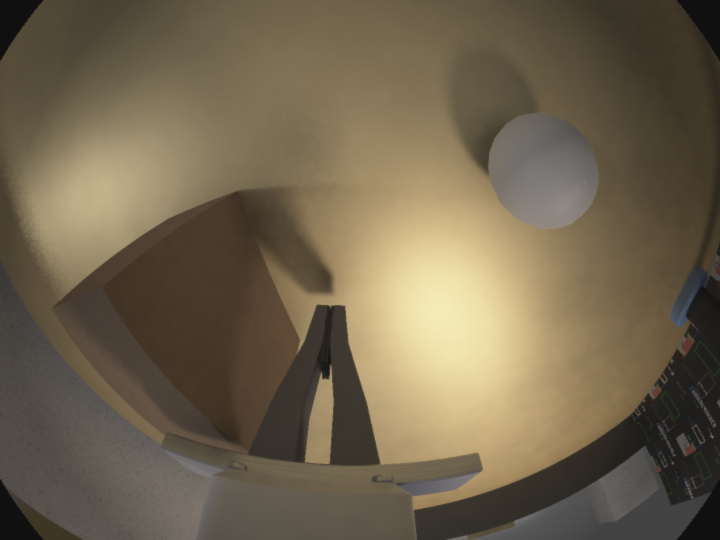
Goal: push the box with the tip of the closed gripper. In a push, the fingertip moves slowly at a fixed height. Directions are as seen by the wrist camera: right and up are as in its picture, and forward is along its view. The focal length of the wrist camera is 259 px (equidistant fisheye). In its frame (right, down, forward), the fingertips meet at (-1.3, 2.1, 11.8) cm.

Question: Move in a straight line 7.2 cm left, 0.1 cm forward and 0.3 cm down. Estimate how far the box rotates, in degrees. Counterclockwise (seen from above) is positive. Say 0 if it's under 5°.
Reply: -61

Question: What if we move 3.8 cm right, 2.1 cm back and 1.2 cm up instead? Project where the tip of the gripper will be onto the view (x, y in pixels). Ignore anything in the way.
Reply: (424, 293)

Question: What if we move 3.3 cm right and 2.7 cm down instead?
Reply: (400, 369)

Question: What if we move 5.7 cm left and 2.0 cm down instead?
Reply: (225, 348)

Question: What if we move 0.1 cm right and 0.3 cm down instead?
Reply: (334, 320)

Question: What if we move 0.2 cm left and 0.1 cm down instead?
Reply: (326, 316)
